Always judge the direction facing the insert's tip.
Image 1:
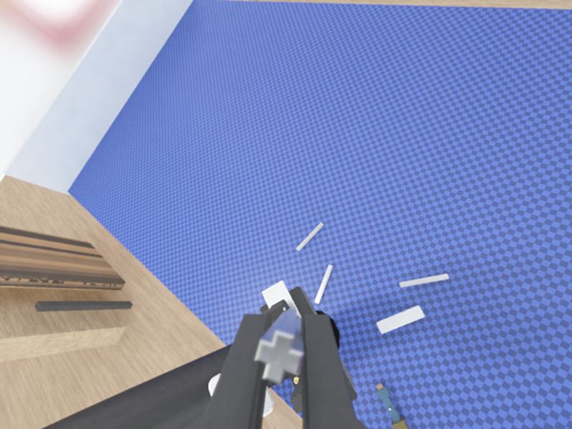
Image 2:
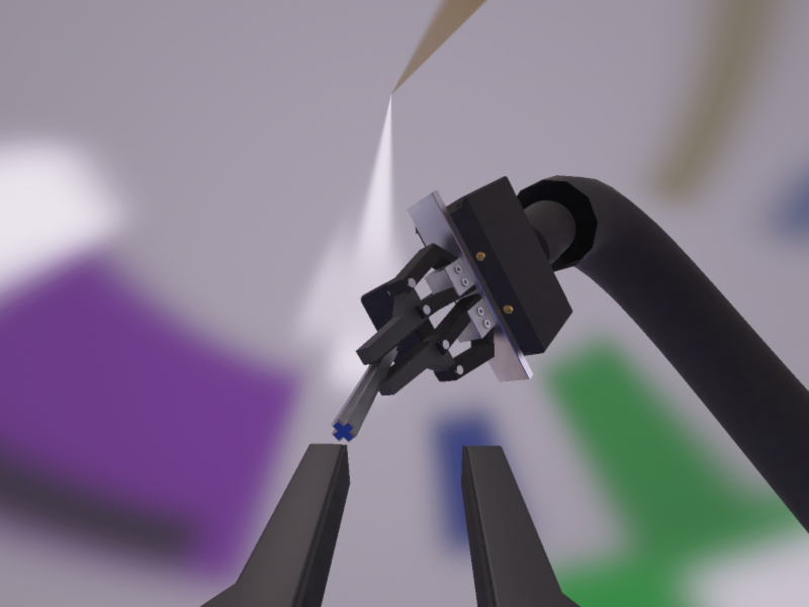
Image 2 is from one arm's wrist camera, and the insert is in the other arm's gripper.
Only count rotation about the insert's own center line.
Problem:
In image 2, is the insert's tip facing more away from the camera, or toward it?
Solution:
Toward
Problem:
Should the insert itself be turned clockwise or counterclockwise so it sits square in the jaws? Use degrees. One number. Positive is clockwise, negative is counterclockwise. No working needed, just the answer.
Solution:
15.1
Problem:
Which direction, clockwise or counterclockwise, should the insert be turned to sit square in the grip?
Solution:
Clockwise
